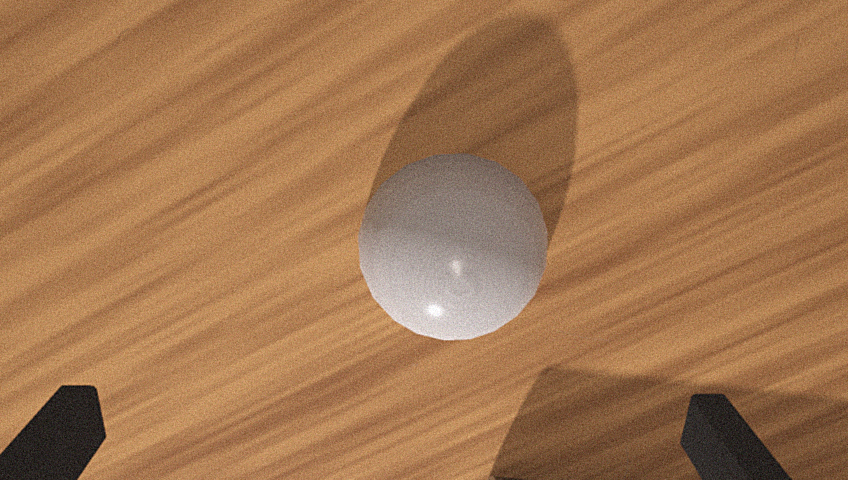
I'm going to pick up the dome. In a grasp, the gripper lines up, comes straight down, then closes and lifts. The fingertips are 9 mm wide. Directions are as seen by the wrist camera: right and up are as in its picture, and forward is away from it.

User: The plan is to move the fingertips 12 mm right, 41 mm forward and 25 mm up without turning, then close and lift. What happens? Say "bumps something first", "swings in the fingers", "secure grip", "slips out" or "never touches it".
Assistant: slips out
